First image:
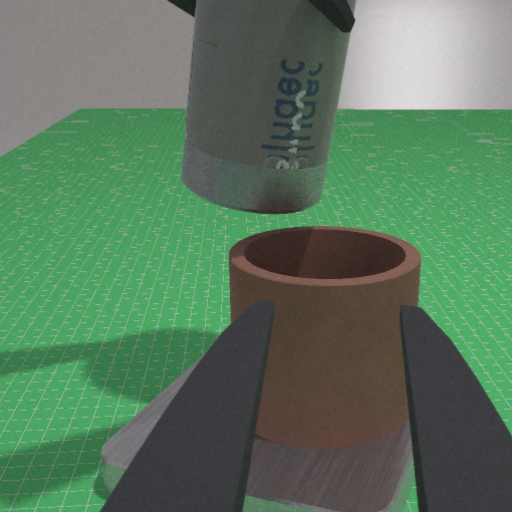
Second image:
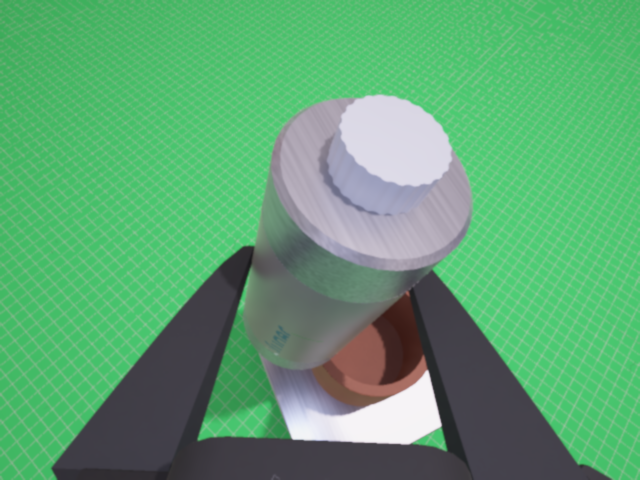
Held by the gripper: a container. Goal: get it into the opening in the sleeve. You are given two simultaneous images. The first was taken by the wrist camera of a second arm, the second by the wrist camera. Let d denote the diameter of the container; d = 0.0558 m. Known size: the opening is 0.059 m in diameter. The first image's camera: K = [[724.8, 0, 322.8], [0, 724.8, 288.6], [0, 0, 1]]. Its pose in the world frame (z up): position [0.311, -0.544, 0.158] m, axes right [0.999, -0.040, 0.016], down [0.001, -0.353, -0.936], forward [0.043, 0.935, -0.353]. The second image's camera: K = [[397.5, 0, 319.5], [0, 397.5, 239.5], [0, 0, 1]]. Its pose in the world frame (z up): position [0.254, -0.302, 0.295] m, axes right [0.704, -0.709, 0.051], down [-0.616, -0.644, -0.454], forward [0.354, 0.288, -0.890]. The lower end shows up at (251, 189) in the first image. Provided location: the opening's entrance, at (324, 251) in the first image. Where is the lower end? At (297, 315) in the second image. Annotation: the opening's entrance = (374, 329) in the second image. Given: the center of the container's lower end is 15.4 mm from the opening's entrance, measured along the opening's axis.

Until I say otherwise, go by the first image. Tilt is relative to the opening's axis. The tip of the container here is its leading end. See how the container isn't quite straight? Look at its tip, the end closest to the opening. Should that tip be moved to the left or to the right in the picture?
Right

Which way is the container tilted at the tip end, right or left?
Left

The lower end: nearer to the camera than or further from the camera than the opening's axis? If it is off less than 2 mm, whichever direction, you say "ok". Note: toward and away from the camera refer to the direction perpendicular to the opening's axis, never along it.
further

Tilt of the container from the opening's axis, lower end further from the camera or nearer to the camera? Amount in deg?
further, 5.8 degrees

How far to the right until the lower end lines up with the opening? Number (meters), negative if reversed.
0.0277

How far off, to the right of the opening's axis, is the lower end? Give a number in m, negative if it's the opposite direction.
-0.0277
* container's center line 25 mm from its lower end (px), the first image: (259, 127)
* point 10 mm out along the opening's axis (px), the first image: (325, 225)
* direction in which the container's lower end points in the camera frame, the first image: [-0.17, 0.89, 0.43]
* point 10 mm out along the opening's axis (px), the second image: (377, 324)
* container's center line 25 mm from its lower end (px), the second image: (306, 298)
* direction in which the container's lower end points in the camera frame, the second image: [-0.22, 0.47, 0.85]
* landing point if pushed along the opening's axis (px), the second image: (297, 323)
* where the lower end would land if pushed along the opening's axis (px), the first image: (252, 226)
